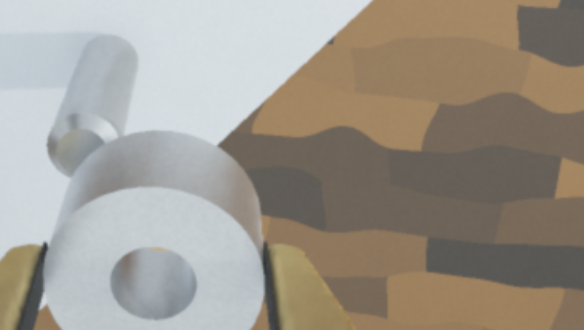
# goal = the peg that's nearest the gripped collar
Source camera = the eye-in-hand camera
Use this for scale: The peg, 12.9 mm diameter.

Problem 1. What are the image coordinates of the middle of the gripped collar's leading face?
(161, 217)

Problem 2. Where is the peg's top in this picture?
(81, 152)

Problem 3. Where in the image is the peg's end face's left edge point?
(56, 147)

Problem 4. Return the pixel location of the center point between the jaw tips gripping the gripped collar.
(155, 257)

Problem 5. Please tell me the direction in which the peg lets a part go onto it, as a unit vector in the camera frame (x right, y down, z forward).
[0.01, -0.25, 0.97]

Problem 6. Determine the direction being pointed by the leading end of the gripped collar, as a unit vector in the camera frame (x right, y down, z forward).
[0.03, -0.31, 0.95]

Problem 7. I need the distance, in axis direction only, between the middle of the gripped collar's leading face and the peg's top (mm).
3.5 mm

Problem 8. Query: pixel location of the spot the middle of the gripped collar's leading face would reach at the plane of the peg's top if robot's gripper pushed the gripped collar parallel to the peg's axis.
(162, 207)

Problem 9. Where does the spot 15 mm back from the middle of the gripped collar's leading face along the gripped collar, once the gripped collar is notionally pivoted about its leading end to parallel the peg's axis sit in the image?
(156, 269)

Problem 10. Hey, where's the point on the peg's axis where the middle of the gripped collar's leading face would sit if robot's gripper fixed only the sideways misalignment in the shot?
(79, 162)

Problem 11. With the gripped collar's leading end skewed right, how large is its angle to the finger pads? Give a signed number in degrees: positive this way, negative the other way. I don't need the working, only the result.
2

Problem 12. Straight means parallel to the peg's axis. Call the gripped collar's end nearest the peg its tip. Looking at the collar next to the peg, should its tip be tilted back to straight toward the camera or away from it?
Its tip should be tilted back away from the camera.

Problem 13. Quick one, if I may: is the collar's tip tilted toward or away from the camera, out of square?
Toward

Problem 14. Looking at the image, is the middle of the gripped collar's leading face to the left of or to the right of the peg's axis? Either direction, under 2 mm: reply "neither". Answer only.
right

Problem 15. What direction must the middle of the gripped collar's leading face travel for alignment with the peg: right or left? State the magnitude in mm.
left, 15.5 mm

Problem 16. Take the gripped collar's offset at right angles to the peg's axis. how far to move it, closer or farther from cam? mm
closer, 7.4 mm

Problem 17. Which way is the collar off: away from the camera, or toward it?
away
